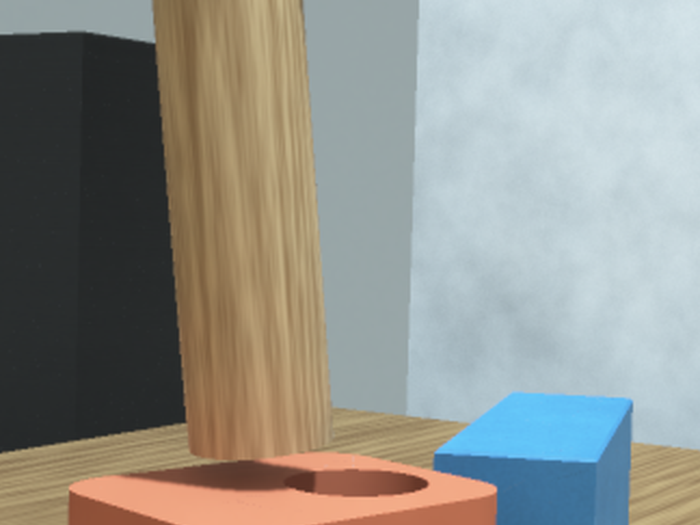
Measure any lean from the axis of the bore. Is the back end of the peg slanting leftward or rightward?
It slants leftward.
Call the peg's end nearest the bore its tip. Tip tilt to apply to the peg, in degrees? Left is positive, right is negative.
+6°
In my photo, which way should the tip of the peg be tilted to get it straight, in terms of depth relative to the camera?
Toward the camera
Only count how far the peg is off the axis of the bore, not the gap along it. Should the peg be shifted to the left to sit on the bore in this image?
No
